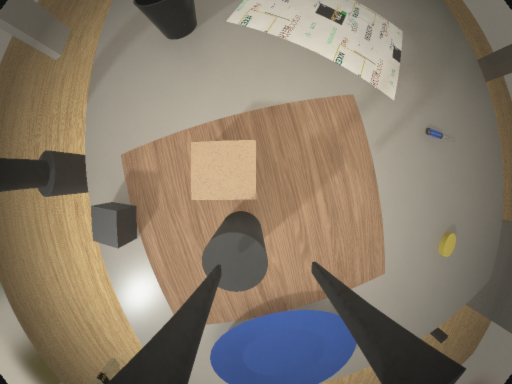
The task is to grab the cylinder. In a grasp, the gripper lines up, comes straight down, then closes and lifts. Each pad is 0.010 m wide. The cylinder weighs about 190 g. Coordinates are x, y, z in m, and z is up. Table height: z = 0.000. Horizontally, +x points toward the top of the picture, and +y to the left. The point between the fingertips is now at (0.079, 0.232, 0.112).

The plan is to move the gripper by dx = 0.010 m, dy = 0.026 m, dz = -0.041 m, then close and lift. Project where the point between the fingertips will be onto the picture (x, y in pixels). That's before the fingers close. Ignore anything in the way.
(234, 240)

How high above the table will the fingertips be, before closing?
0.071 m

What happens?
It's held firmly, and lifts cleanly.

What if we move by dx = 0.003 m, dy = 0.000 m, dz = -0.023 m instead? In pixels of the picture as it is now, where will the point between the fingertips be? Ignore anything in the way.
(265, 253)

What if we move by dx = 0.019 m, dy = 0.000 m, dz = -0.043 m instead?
(263, 229)
